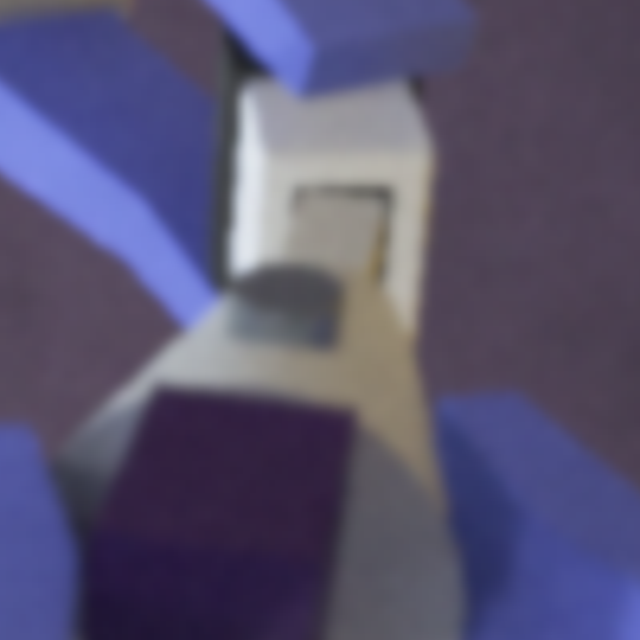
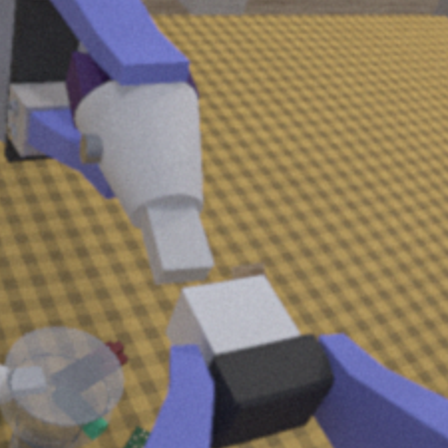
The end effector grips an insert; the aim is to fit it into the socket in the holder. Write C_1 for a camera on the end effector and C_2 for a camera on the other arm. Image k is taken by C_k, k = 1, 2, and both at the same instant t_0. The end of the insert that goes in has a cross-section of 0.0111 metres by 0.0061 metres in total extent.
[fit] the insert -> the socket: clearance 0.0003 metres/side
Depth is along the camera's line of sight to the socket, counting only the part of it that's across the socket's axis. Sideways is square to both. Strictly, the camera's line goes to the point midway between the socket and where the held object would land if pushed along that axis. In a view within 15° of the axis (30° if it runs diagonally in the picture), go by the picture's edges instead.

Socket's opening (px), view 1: [337, 262]
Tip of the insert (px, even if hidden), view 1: [338, 257]
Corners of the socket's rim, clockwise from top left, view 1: [299, 191], [387, 192], [374, 330], [287, 330]
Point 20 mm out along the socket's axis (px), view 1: [364, 377]
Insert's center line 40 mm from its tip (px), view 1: [245, 562]
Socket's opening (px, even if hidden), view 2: [214, 302]
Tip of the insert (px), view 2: [184, 275]
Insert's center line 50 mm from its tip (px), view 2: [133, 97]
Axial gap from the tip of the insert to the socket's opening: 8 mm
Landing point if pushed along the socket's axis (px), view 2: [199, 302]
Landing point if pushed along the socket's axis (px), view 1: [328, 218]
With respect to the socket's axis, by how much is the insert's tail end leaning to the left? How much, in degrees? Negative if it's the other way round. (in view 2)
-10.3
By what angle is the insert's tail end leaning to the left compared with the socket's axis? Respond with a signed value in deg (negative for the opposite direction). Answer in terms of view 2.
-10.3
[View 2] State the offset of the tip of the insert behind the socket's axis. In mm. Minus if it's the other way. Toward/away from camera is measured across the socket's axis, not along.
-3
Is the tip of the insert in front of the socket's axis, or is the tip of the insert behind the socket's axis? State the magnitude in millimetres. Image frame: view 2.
In front, 3 mm
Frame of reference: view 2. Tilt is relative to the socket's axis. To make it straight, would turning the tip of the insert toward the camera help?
Yes
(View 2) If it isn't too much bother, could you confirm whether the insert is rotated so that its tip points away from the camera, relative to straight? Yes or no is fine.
Yes
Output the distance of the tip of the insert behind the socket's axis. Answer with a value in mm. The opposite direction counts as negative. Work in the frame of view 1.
-4
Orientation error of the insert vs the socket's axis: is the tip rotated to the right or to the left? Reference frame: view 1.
Right
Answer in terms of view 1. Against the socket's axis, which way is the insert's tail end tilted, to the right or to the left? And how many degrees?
Left, 13.2 deg
